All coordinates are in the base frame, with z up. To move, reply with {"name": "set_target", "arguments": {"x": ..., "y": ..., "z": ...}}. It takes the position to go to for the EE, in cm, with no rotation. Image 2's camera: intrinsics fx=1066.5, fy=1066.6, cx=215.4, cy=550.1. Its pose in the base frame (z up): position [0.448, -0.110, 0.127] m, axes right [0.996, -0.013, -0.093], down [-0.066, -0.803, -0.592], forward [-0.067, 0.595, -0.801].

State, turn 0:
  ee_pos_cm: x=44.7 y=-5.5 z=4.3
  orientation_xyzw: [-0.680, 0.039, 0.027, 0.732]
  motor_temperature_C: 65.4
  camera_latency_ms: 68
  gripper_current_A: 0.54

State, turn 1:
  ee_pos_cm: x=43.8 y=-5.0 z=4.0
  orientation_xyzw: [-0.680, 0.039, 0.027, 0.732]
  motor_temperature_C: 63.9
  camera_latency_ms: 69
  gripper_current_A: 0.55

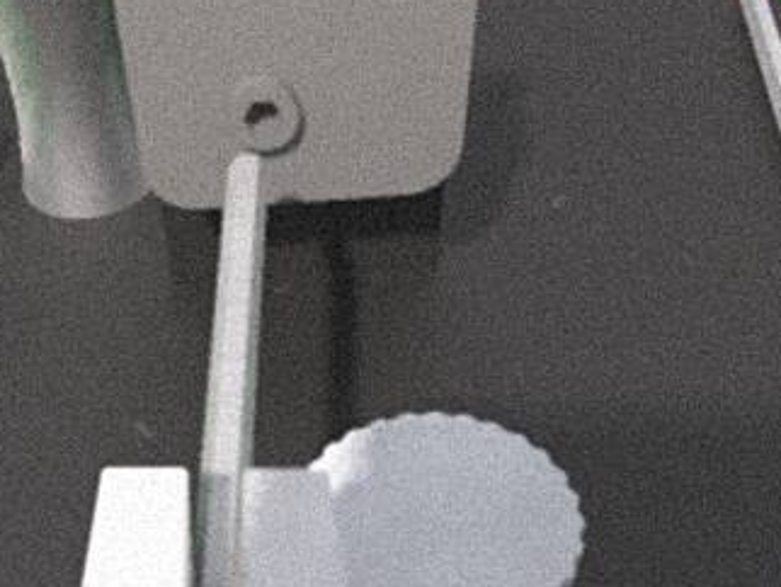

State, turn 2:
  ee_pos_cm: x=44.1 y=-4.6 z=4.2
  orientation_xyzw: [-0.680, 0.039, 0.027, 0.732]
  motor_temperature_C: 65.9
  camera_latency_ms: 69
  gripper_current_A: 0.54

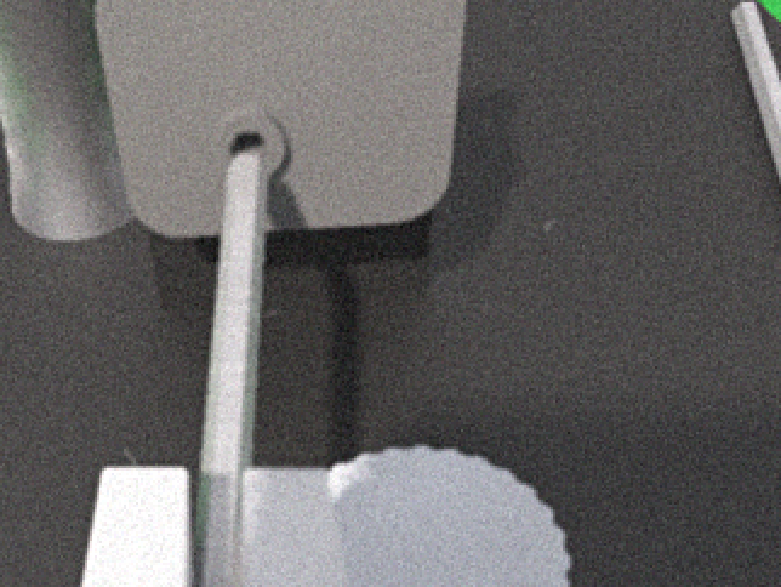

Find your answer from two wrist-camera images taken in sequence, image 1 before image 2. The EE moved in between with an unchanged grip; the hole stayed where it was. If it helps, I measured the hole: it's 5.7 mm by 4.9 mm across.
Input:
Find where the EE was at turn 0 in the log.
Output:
x=44.7 y=-5.5 z=4.3

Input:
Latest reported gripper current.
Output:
0.54 A

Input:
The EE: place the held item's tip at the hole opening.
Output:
{"name": "set_target", "arguments": {"x": 44.1, "y": -4.1, "z": 4.1}}
